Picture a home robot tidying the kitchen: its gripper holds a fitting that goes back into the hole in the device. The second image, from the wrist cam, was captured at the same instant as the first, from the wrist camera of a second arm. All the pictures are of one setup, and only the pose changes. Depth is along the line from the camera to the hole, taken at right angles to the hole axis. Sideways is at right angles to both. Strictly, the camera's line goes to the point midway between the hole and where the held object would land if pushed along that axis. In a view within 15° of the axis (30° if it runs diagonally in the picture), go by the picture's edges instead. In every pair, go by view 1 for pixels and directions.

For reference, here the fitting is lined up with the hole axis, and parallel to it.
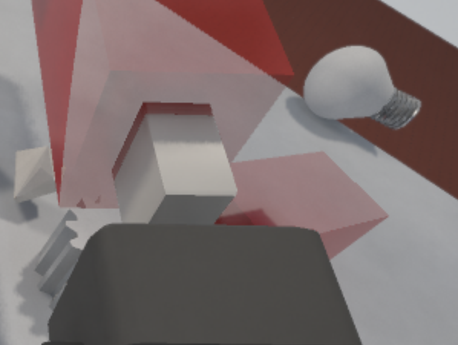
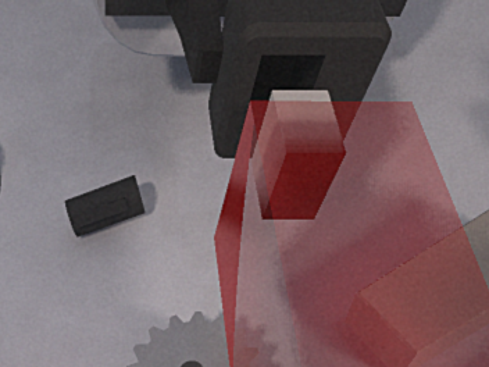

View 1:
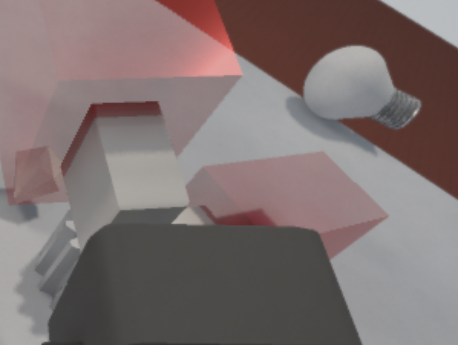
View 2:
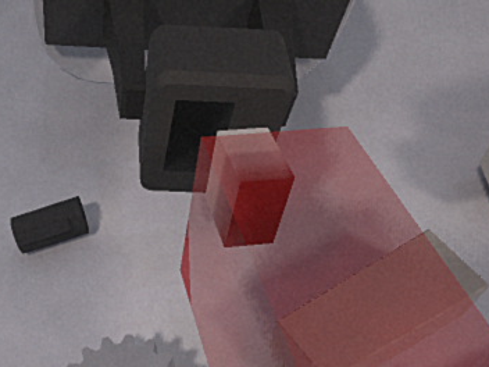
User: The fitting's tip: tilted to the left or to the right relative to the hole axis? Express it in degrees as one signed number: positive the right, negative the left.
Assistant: 3

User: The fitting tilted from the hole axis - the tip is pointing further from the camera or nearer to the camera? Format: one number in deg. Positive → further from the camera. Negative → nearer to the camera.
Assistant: 10

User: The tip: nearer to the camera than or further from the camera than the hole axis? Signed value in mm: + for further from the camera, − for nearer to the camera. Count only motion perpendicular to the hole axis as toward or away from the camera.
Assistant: -4

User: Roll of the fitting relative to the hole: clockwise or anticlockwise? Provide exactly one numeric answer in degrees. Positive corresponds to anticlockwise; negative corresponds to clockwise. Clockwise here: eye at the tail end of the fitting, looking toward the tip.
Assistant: 3
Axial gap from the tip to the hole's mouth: 8 mm

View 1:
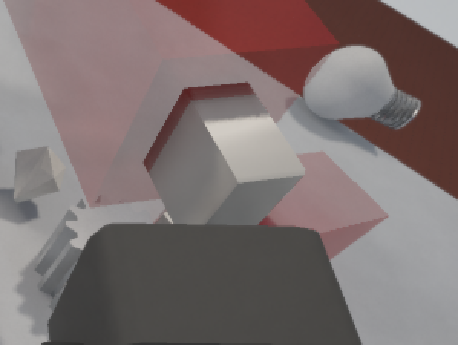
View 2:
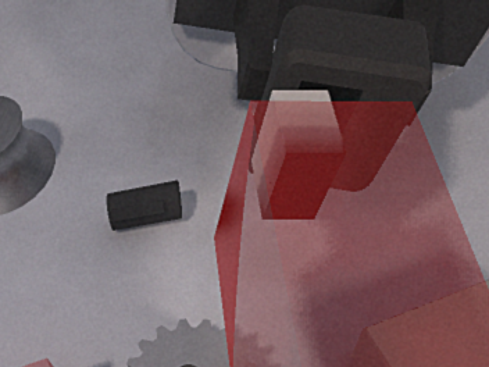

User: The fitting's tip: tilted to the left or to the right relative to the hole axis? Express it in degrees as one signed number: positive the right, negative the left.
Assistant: 9

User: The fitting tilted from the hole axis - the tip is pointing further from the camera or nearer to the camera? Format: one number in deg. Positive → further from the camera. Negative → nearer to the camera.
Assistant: 6

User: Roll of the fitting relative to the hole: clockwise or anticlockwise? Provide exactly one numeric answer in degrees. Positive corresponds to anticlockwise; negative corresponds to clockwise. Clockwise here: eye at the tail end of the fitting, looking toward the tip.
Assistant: 2
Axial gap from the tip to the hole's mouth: 9 mm

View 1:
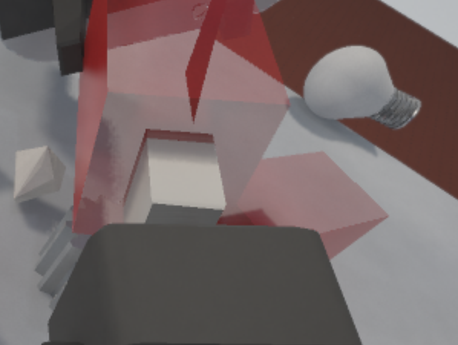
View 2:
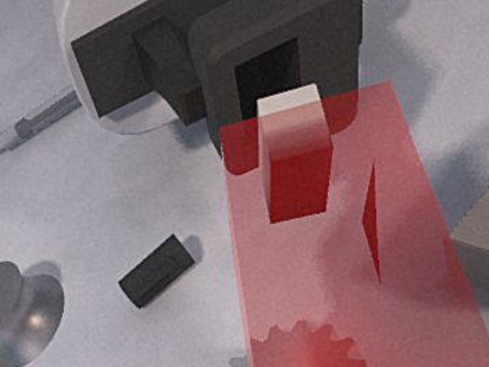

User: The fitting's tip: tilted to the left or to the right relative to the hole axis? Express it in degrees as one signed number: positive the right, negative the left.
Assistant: -5

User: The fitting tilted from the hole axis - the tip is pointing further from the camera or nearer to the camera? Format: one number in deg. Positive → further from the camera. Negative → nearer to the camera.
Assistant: -13

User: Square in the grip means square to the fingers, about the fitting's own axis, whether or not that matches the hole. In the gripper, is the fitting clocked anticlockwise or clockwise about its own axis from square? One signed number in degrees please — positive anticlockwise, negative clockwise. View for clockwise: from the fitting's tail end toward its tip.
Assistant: 17

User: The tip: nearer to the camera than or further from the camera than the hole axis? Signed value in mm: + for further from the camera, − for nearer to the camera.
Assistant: 3

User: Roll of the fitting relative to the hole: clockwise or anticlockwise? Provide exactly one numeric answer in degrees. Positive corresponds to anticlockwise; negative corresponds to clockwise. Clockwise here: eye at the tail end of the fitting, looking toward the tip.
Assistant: -4
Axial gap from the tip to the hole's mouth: 9 mm

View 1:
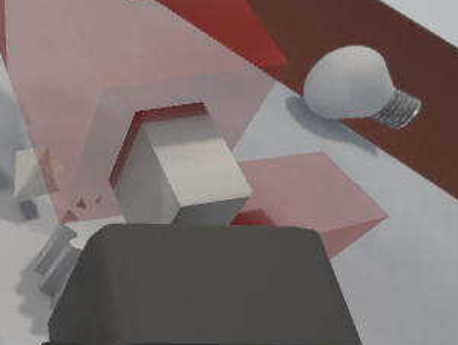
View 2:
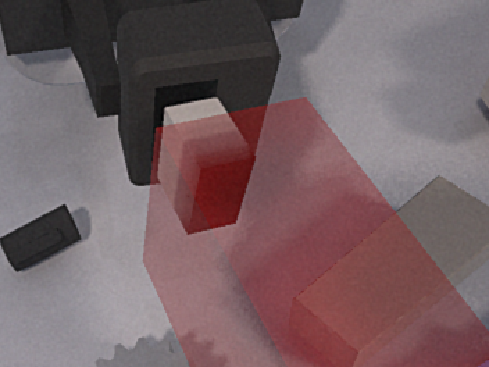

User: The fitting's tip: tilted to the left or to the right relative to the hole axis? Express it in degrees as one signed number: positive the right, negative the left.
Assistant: 8

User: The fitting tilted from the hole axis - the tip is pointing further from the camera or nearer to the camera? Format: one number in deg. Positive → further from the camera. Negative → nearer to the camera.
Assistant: 5

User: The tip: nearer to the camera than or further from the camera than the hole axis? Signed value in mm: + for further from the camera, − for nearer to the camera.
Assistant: -1

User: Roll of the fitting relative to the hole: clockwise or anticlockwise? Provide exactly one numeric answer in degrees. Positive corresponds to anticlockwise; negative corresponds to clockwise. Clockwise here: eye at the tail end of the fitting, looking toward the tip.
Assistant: -3
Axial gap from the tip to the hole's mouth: 7 mm

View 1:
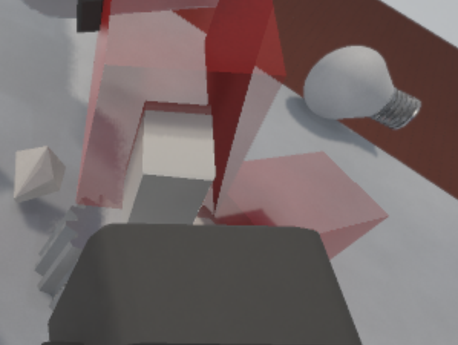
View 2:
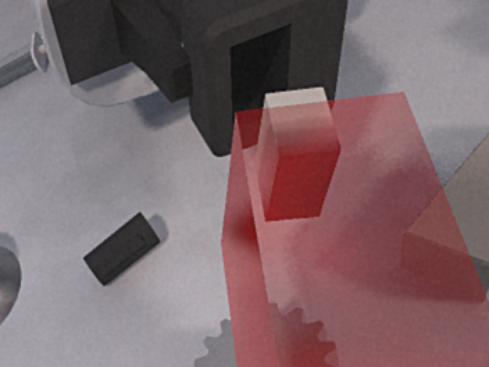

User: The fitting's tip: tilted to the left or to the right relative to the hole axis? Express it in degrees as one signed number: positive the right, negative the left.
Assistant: -9

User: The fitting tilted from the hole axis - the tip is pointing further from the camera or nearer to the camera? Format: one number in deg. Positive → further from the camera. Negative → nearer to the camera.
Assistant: -12

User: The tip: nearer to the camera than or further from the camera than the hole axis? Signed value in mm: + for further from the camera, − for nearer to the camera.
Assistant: 3

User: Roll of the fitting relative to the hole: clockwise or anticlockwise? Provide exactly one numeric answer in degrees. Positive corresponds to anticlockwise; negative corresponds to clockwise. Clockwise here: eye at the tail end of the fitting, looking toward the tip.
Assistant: -7
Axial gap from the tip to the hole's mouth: 16 mm
